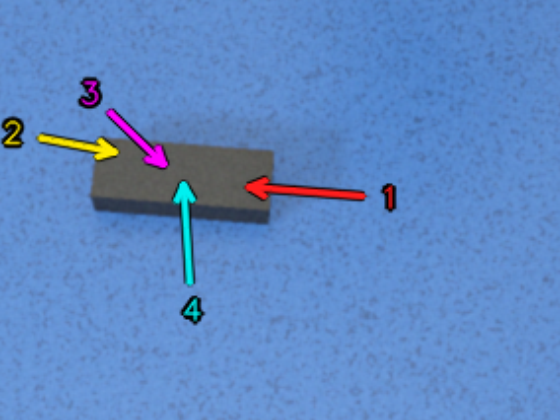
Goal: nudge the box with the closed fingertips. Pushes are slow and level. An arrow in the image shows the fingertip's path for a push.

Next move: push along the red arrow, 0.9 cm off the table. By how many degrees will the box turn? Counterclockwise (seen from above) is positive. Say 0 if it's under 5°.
0

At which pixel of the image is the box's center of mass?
(183, 181)

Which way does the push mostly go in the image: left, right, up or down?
left

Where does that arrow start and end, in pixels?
From (362, 196) to (249, 187)
